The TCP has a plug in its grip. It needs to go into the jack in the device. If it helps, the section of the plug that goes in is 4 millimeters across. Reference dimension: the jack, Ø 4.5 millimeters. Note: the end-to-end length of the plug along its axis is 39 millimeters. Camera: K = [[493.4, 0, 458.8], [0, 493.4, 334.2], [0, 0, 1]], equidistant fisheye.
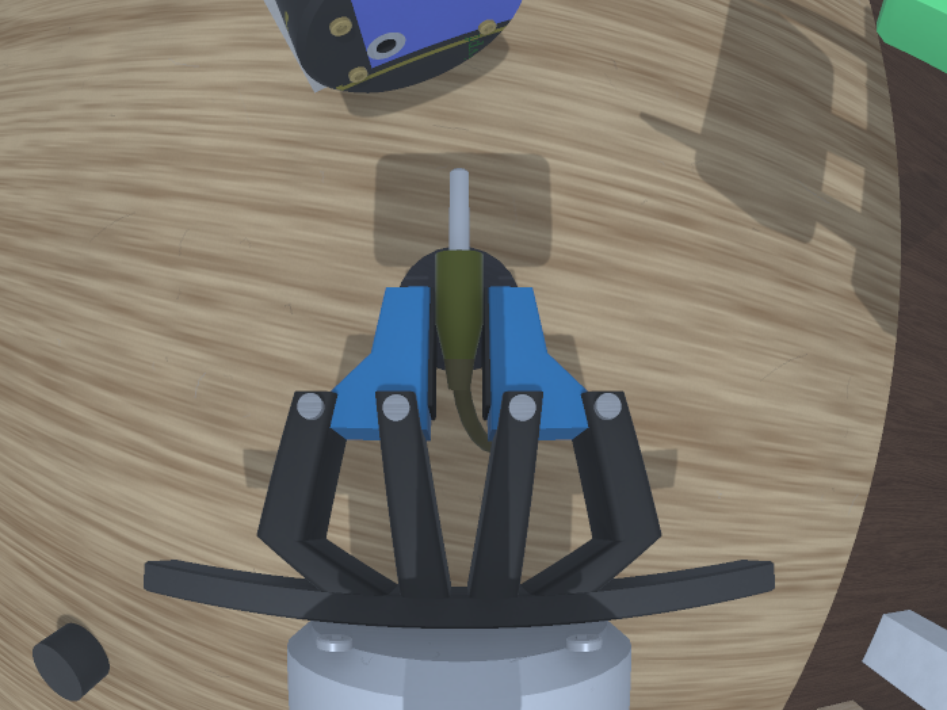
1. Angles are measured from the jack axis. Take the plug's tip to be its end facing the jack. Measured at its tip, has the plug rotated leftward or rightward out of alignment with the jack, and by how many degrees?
Rightward, 24°
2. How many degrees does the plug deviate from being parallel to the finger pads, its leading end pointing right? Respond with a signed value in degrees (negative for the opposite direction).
0
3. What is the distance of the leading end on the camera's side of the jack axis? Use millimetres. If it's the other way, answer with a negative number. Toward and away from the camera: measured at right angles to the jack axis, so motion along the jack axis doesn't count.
-9.9
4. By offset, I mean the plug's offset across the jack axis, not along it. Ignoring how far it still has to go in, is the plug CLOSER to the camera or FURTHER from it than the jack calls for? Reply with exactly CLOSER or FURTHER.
FURTHER
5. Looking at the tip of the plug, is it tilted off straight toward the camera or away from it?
Away
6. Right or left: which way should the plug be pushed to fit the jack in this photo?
It should be pushed to the left.
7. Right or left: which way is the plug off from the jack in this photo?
It's off to the right.
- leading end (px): (459, 170)
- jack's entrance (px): (386, 46)
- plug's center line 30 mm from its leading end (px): (459, 314)
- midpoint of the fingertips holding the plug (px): (459, 301)
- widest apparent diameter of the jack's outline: 22 px
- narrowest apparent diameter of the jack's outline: 12 px
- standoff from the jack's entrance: 29.6 mm
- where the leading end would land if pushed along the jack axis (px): (405, 63)
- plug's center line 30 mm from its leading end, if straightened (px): (520, 301)
